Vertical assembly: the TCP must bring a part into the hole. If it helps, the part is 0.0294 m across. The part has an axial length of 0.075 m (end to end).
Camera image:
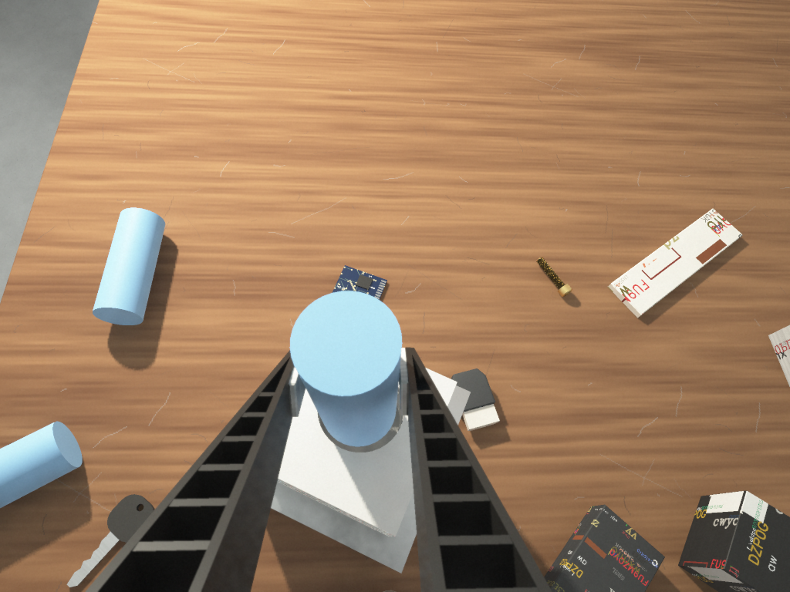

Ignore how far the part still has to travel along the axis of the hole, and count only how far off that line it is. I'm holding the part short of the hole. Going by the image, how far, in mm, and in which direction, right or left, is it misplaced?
1.0 mm, left
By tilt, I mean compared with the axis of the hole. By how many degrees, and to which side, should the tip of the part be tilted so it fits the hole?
4° to the left
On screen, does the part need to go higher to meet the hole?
Yes
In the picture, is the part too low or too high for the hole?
It's too low in the picture.
